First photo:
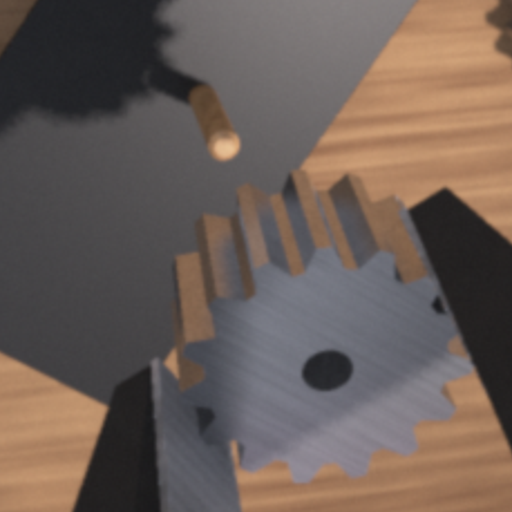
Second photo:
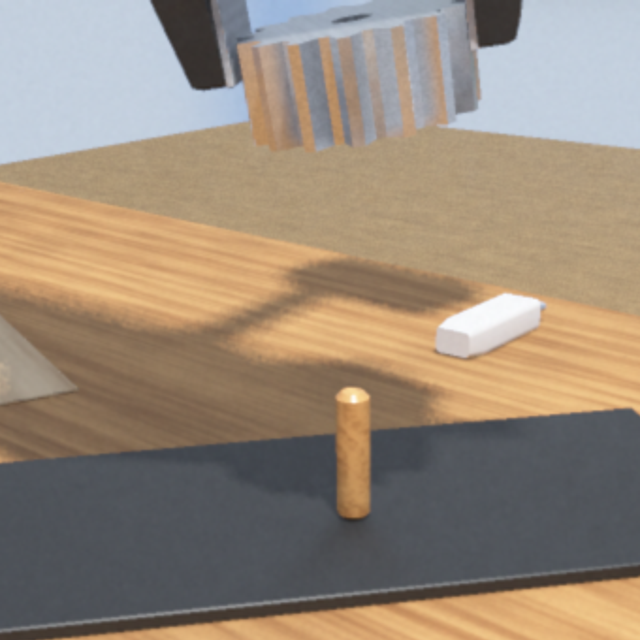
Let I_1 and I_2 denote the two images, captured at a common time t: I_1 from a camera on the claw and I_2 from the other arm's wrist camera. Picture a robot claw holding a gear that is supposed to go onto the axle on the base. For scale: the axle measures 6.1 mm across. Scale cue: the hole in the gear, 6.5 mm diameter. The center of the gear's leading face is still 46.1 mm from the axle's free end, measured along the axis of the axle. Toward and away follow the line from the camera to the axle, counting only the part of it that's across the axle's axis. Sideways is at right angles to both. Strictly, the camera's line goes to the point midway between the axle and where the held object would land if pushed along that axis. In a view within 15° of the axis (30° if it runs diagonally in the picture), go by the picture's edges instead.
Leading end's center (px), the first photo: (301, 282)
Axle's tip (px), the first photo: (224, 147)
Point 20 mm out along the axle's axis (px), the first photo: (248, 201)
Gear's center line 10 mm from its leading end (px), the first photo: (317, 337)
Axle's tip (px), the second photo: (352, 391)
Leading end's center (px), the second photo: (365, 119)
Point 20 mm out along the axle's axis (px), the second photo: (351, 280)
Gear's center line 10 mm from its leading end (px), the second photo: (356, 54)
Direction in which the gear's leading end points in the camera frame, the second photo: [0.17, 0.84, 0.51]
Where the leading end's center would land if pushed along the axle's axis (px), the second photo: (366, 390)
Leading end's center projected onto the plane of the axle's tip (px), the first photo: (233, 137)
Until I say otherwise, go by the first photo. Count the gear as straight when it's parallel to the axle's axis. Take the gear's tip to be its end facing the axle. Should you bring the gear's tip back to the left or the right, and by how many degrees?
The left, 7°
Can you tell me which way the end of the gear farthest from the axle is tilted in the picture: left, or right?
Left
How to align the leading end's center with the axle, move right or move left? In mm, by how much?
2 mm left
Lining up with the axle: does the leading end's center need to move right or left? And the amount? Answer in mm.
2 mm left
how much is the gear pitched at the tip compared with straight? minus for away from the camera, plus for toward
+6°
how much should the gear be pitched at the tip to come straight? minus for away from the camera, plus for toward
-6°
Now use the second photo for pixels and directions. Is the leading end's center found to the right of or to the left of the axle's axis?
Right
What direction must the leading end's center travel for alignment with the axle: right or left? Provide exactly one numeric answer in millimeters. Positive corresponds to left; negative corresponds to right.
3
